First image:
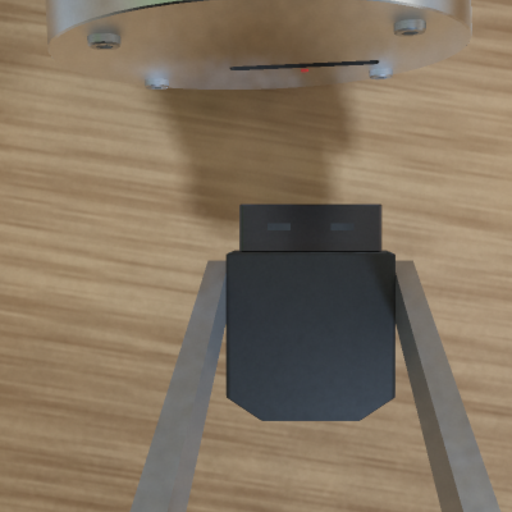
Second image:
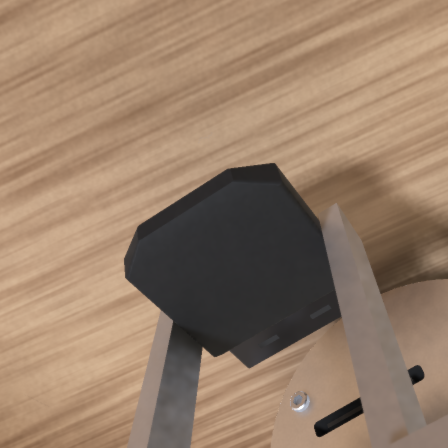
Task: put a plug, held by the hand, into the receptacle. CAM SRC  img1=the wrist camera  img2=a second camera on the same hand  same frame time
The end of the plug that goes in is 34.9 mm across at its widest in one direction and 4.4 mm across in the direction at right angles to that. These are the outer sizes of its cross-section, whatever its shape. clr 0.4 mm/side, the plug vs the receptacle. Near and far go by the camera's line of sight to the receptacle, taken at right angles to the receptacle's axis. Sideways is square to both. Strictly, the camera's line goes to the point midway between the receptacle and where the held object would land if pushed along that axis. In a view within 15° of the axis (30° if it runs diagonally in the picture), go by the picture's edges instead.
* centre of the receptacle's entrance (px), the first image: [304, 65]
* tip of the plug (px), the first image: [310, 204]
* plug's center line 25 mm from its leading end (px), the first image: [310, 305]
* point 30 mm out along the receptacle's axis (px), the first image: [310, 191]
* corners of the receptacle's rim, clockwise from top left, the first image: [228, 66], [380, 60], [378, 64], [231, 70]
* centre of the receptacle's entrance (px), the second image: [367, 401]
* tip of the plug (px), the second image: [302, 331]
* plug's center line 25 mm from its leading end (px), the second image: [252, 277]
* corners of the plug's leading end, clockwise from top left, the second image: [244, 357], [358, 292], [363, 304], [247, 370]
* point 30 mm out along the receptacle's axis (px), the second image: [313, 350]
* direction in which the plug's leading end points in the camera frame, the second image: [0.52, 0.61, 0.59]
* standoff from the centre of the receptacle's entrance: 33 mm
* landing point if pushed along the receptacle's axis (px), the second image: [363, 388]
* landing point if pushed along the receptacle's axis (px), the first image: [304, 69]
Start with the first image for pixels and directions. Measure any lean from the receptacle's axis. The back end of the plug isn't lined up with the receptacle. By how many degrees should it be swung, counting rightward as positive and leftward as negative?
+3°
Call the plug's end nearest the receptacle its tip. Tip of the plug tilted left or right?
Right
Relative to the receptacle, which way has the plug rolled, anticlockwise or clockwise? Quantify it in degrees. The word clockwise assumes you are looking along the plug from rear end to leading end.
0°
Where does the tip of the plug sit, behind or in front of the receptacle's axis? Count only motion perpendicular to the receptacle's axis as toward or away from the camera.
behind
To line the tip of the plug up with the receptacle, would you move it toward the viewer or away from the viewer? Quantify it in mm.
4 mm toward
